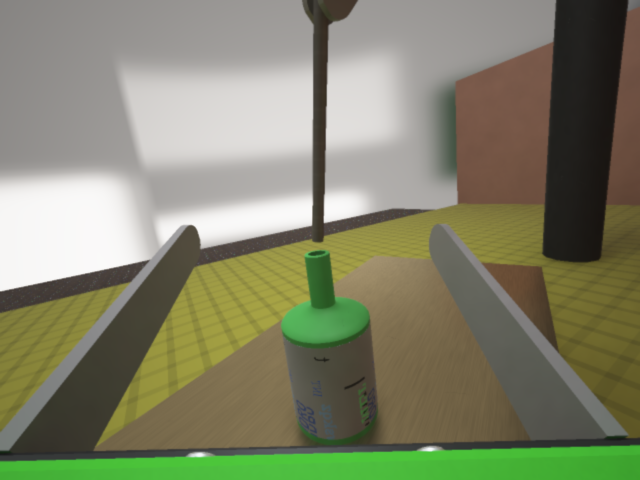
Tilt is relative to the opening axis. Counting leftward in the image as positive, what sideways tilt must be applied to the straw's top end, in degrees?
7°

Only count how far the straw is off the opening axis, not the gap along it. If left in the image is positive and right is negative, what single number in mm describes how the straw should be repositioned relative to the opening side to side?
+1.5 mm

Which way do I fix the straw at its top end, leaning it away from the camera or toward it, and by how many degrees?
Away from the camera, 10°

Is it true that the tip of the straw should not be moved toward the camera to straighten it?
No

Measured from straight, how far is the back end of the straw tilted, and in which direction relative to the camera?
10°, toward the camera
